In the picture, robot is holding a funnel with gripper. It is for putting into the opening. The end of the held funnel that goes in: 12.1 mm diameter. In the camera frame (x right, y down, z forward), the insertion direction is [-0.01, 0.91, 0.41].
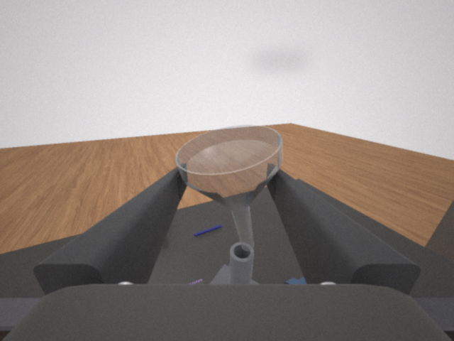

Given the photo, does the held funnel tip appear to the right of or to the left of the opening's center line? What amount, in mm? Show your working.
Tip at (247, 245), opening at (241, 251)
Gap along the axis ≈ 8.7 mm
Pushed straight in, it lands at (247, 253)
Its miss has a component of 5.4 px to the right
Scale that way ≈ 1.27 px/mm
Offset = 5.4 / 1.27 = 4.3 mm
Answer: right, 4.3 mm
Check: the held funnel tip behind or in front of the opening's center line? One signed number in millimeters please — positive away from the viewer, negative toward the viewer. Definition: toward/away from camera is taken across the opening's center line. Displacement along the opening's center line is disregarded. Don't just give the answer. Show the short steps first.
Tip at (247, 245), opening at (241, 251)
Gap along the axis ≈ 8.7 mm
Pushed straight in, it lands at (247, 253)
Its miss has a component of 1.6 px toward the viewer
Scale that way ≈ 1.02 px/mm
Offset = 1.6 / 1.02 = 1.6 mm
Answer: -1.6
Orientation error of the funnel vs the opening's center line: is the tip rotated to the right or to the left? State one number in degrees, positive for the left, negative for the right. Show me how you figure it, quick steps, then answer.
Tip at (247, 245)
50 mm back along its center line: (237, 196)
If it were straight, that would be at (252, 189)
The difference has a component of 13.7 px to the left
At about 1.56 px/mm, that's 13.7 / 1.56 = 8.8 mm
Its back end leans asin(8.8 / 50) = 10° that way, so its tip points to the right
Answer: -10
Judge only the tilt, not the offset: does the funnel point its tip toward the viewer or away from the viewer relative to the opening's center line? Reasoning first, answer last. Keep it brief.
If it were straight, the funnel would be seen about 44° from end-on
It's seen about 35° from end-on
Its back end leans 44 - 35 = 9° toward the viewer, so its tip points away from the viewer
Answer: away
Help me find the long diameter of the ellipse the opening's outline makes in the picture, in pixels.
17 px
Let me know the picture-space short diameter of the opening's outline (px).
14 px
